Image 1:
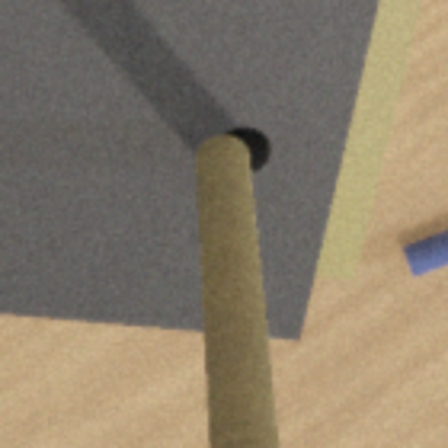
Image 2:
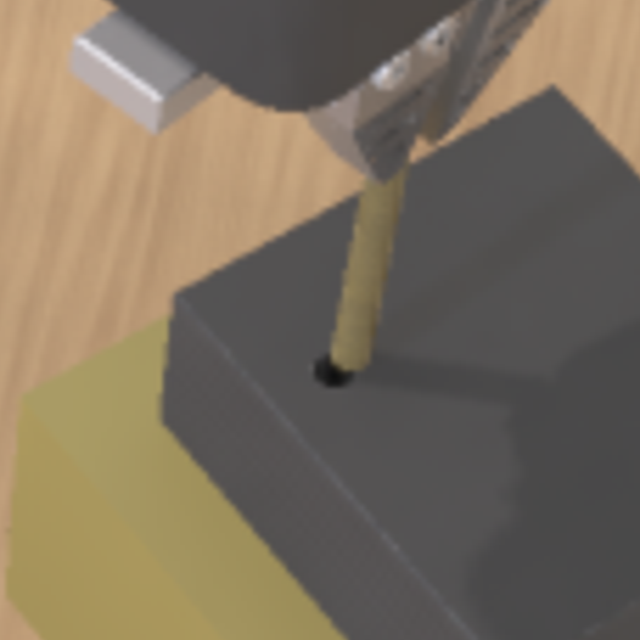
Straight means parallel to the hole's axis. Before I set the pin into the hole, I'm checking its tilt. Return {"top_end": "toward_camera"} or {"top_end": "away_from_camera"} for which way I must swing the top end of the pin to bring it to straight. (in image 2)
{"top_end": "toward_camera"}

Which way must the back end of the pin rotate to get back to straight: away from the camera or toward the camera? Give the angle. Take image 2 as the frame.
Toward the camera, 1.8°

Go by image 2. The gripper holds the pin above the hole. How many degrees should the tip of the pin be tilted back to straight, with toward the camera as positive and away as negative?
-1.8°

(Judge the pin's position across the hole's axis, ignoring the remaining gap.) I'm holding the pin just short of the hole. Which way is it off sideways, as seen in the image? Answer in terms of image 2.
Right.

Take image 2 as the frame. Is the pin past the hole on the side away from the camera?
Yes

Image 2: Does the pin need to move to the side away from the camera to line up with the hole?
No
